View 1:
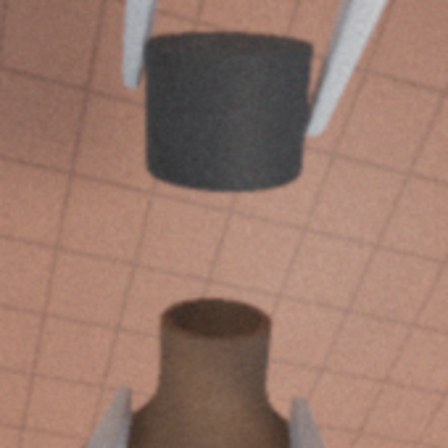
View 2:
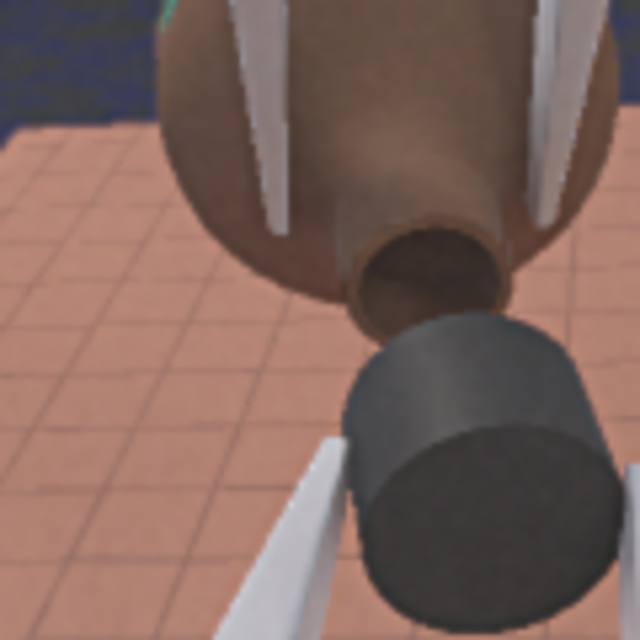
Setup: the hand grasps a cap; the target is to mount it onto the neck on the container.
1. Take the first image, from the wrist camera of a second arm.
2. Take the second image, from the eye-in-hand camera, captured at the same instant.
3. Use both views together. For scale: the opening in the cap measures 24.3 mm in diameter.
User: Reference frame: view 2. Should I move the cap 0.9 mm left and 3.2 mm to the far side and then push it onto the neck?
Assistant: Not yet. Swing the cap's tail end 4° to the far side, pivoting on its leading end. Then make that move, and slide it straight on.
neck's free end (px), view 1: [216, 317]
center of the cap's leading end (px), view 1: [223, 168]
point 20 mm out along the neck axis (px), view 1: [221, 218]
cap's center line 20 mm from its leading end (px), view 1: [228, 46]
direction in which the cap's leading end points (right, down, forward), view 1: [-0.02, 0.86, 0.51]
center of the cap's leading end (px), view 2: [464, 416]
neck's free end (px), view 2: [430, 288]
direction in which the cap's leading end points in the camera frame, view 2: [-0.17, -0.58, 0.80]
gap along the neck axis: 29.9 mm
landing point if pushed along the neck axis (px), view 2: [432, 266]
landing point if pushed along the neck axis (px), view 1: [214, 324]
